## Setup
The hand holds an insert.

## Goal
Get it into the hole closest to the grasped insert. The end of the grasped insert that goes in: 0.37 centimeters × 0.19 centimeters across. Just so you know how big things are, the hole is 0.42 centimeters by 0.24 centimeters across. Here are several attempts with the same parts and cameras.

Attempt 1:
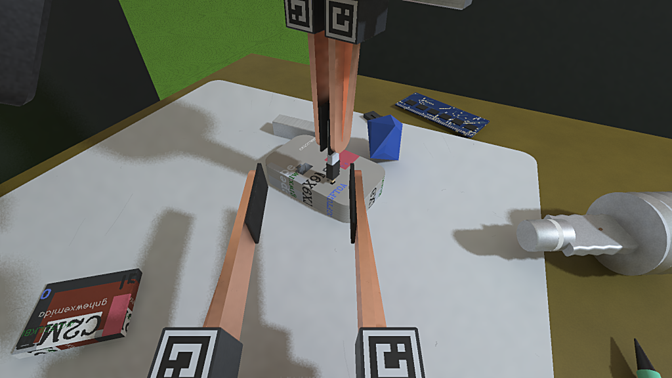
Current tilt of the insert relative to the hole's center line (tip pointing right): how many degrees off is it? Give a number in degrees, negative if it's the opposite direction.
0

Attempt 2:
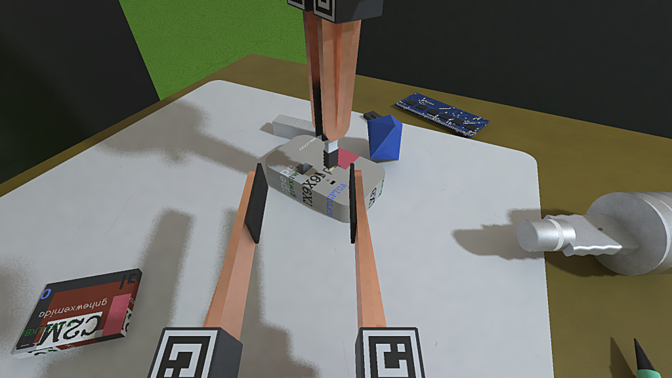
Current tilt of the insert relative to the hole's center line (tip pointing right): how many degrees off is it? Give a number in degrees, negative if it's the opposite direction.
0

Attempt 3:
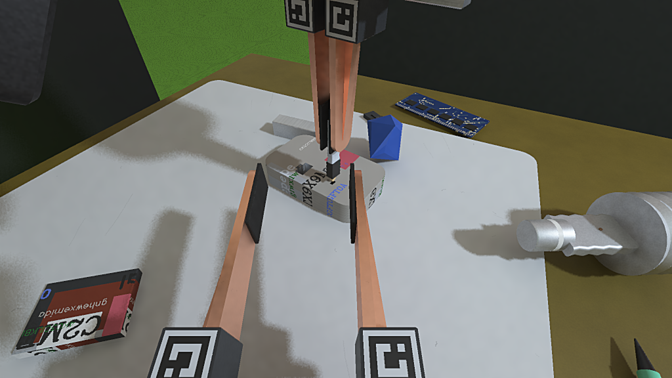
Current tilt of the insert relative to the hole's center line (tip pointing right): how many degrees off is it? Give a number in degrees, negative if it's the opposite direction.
0

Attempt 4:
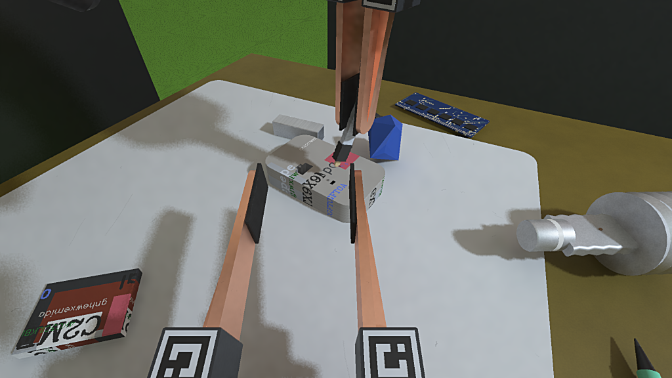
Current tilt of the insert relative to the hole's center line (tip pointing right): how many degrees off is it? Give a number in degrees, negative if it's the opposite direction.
-19

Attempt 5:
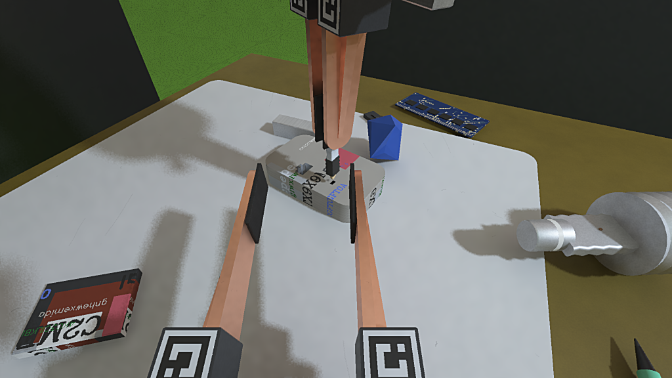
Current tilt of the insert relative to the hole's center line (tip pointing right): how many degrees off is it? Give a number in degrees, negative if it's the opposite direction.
2

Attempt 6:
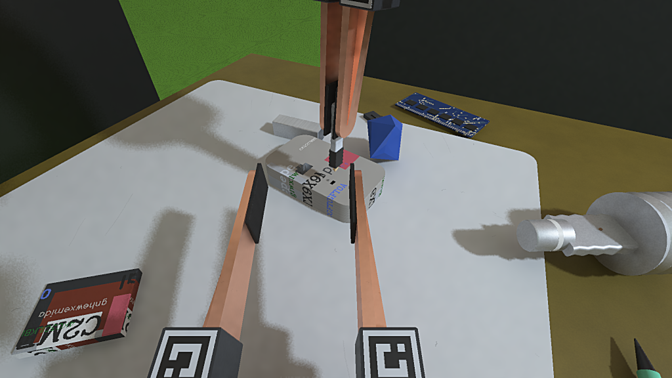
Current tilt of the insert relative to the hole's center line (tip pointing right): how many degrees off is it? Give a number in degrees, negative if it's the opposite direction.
-1
